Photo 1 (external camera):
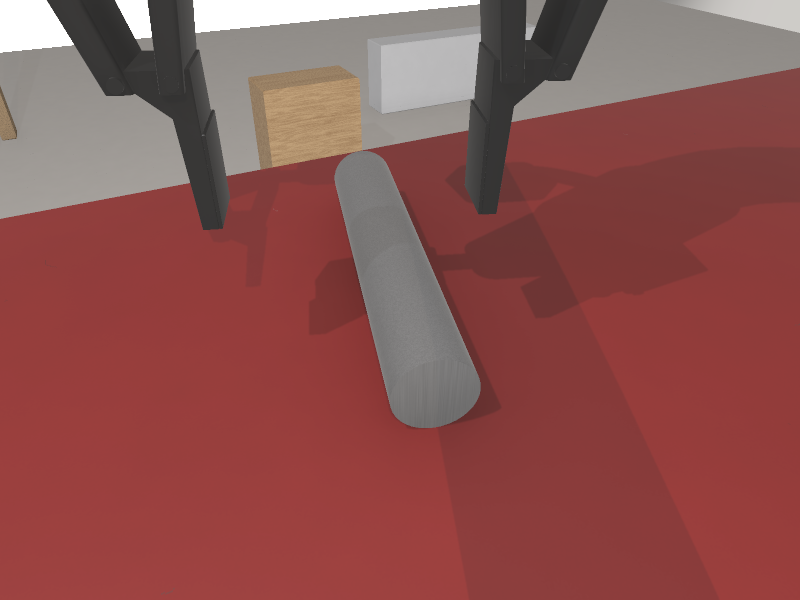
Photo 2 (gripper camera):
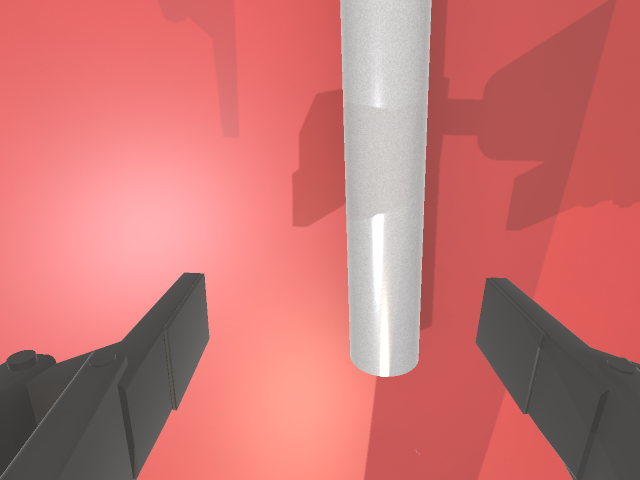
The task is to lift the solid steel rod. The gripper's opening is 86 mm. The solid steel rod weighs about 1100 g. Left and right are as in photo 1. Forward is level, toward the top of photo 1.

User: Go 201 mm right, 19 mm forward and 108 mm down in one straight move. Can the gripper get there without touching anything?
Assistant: No.
